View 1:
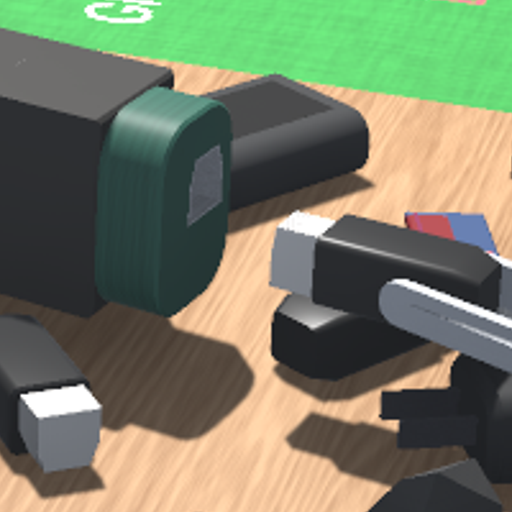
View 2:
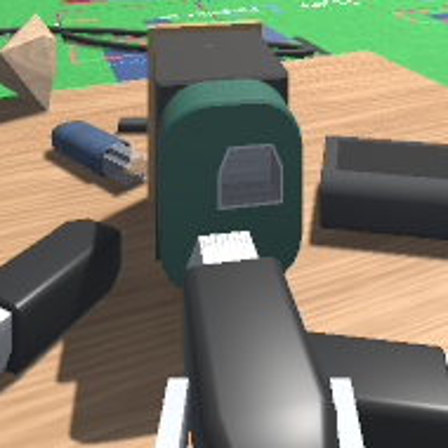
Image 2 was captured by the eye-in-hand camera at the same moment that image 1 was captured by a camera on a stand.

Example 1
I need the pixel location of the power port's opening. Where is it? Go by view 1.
(206, 183)
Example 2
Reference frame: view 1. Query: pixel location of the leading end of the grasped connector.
(284, 246)
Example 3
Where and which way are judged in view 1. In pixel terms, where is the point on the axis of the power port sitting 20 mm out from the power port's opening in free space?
(285, 203)
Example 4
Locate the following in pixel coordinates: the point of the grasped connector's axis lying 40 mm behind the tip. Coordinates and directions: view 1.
(454, 290)
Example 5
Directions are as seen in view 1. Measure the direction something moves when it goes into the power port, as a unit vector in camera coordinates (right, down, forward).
[-0.86, -0.16, 0.49]
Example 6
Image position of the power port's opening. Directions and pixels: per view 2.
(250, 175)
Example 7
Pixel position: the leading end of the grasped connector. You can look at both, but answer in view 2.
(223, 265)
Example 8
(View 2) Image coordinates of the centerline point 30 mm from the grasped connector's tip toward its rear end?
(252, 391)
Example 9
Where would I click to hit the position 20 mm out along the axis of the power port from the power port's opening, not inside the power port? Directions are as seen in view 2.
(267, 221)
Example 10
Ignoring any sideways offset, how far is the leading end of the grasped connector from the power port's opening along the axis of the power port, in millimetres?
24.7 mm
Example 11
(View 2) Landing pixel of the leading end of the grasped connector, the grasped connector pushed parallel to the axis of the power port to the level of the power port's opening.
(210, 200)
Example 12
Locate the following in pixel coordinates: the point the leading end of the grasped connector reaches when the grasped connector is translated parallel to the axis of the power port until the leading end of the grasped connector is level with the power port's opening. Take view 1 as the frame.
(184, 219)
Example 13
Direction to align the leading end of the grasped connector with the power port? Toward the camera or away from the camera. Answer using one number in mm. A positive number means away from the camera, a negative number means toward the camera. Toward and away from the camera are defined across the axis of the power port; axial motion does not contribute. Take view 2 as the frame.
-2.4
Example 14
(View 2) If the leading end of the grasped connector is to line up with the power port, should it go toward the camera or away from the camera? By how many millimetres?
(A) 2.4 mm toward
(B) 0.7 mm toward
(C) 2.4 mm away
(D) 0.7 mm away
A
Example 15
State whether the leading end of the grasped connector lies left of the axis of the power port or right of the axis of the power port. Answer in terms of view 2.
left
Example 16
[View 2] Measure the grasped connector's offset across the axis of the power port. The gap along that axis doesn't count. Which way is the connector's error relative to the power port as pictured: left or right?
Left
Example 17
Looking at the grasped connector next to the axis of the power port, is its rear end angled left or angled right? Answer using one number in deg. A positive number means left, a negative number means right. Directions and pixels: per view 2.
-1
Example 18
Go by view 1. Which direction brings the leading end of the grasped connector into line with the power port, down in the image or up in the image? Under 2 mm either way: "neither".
up
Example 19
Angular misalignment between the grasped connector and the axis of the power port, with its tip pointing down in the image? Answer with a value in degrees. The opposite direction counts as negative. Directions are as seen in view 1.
1
